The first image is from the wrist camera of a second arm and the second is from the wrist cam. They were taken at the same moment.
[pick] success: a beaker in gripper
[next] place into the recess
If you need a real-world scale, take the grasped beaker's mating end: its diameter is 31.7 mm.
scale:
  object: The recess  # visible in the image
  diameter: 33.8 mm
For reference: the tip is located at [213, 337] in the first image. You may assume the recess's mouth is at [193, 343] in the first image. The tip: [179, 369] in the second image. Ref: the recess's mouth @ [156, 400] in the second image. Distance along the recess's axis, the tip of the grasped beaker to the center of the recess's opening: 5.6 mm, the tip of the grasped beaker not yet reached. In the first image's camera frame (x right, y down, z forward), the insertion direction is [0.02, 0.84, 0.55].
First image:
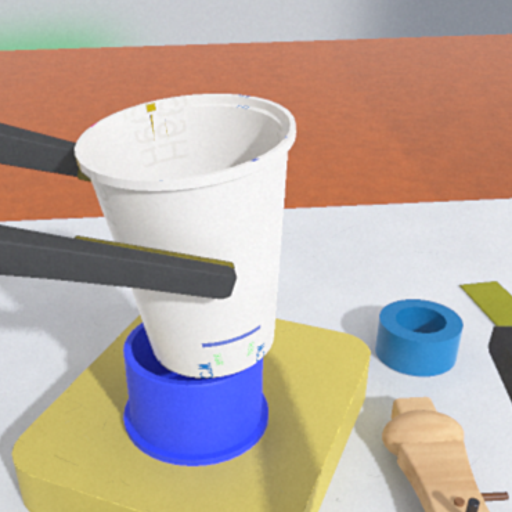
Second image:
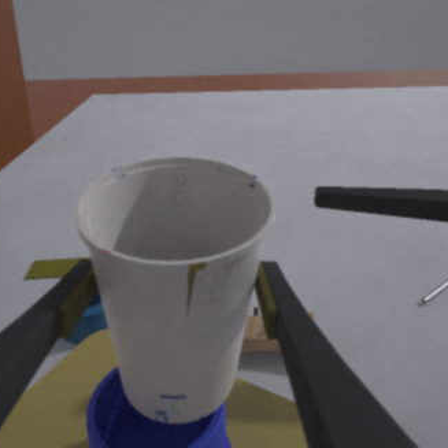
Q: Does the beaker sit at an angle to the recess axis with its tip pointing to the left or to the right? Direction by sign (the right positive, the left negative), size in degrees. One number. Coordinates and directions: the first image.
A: 5

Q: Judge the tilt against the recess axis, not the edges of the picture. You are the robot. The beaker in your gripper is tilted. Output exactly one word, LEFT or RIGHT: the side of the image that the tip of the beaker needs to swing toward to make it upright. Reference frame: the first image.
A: LEFT

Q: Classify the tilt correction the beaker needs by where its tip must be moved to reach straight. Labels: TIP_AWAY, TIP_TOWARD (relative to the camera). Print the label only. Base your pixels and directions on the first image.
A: TIP_TOWARD

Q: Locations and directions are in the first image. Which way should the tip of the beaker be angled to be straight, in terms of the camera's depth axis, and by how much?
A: Toward the camera, 3°

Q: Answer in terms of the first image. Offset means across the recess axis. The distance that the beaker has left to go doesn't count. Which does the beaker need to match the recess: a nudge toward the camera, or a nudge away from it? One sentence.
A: It needs a nudge away from the camera.
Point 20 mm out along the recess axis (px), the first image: [190, 279]
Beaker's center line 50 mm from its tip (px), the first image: [188, 157]
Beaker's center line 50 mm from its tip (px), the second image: [177, 220]
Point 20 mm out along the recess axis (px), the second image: [150, 341]
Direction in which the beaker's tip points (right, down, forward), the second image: [-0.02, 0.93, 0.37]
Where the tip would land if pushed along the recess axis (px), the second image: [180, 385]
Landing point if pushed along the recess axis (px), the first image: [213, 355]

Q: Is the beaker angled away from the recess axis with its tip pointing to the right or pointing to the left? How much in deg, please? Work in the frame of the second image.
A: Left, 2°
